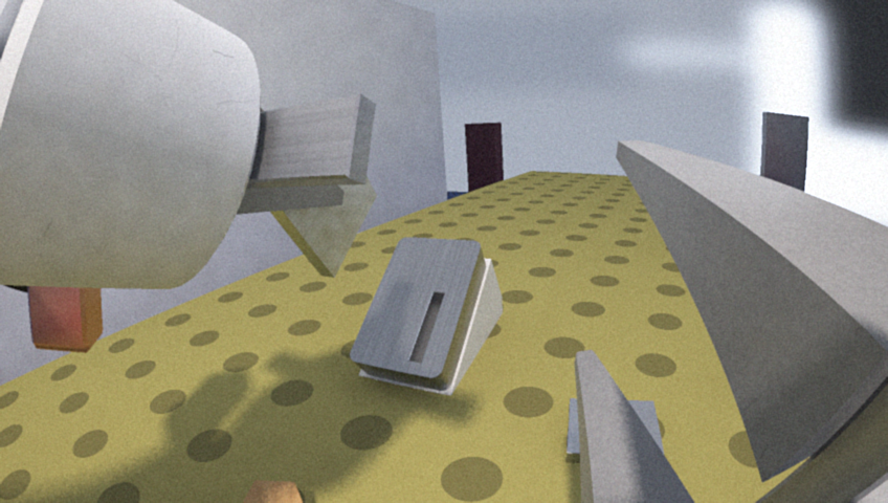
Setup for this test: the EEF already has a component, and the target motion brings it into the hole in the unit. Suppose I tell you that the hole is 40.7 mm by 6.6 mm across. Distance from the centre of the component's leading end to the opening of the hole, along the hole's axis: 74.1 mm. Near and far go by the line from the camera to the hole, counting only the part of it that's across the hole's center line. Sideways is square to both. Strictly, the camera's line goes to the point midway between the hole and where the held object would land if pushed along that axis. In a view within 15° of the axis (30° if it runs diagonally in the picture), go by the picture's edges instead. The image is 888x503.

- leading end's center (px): (350, 233)
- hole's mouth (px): (427, 325)
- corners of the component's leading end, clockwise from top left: (364, 195), (377, 195), (335, 278), (321, 276)
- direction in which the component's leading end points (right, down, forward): [0.27, 0.61, 0.74]
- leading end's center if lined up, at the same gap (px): (369, 228)
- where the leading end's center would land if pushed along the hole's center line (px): (413, 328)
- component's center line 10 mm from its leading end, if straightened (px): (339, 215)
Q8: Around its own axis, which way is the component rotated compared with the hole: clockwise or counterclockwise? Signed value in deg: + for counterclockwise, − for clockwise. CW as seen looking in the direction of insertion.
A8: 0
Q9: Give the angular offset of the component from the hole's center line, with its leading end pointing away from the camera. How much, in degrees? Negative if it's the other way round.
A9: 0
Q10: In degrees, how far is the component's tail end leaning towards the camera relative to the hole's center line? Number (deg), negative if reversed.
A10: 0
